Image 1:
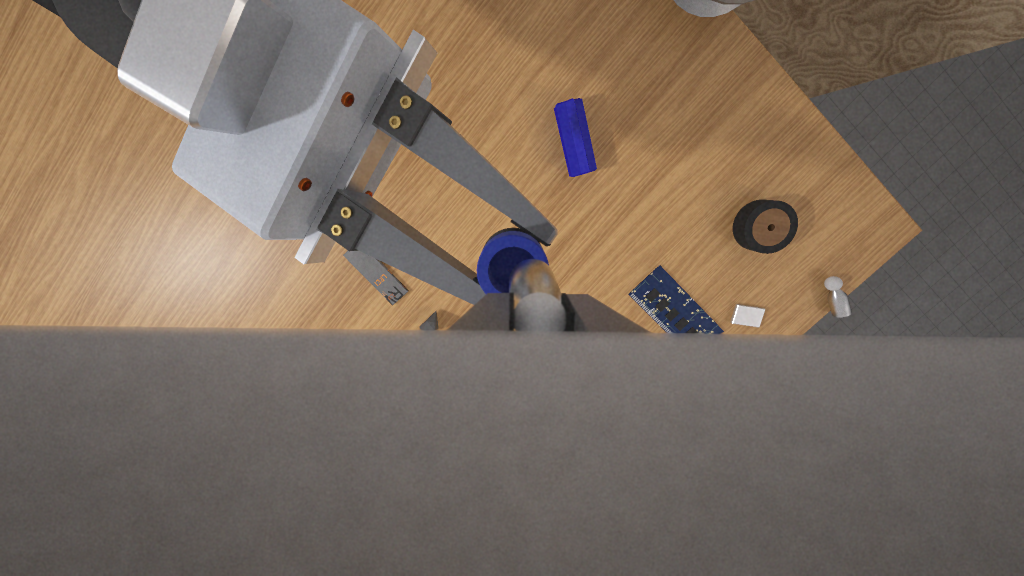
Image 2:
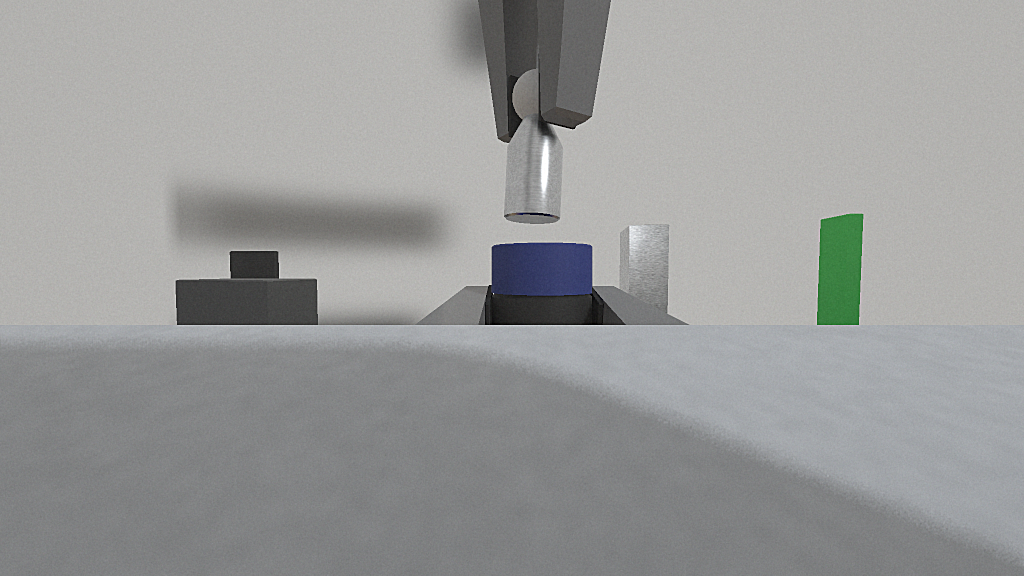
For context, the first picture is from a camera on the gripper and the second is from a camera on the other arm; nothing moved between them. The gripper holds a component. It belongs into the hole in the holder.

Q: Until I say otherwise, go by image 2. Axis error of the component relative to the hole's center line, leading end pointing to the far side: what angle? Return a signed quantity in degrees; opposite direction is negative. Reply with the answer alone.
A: -2.6
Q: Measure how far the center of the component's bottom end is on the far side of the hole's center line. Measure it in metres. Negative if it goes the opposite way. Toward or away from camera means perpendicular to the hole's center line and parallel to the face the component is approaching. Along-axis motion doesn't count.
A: 0.0058
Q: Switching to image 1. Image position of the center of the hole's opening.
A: (513,271)
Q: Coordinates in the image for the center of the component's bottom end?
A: (531,280)
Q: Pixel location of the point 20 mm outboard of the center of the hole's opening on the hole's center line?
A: (513,286)
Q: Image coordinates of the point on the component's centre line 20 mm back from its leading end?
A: (535,301)
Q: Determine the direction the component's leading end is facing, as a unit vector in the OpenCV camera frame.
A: [-0.01, -0.32, 0.95]
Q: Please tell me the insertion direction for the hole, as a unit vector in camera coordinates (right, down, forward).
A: [0.00, -0.26, 0.97]
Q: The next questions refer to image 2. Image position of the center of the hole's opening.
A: (541,245)
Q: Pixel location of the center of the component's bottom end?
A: (531,219)
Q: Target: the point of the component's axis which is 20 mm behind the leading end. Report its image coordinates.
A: (535,144)
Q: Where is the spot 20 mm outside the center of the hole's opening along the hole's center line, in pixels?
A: (541,166)
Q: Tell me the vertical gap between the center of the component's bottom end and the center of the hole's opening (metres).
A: 0.0074
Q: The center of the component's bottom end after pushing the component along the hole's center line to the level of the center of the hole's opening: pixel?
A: (531,247)
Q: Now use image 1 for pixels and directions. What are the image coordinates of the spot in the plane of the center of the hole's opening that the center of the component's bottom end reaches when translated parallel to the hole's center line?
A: (530,275)
